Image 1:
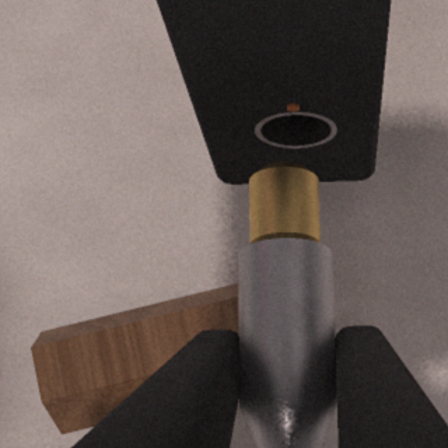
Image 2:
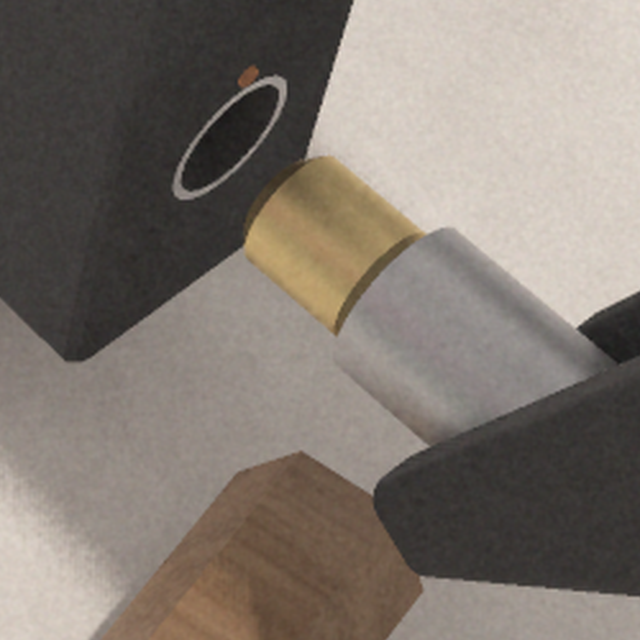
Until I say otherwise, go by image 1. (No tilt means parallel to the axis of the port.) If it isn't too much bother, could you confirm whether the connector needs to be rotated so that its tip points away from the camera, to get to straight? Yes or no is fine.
No

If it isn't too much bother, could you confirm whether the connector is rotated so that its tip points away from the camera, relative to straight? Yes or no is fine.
Yes

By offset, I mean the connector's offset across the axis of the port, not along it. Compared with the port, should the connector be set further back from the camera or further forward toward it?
Further back

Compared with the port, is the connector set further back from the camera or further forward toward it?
Further forward

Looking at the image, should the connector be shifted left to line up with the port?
No
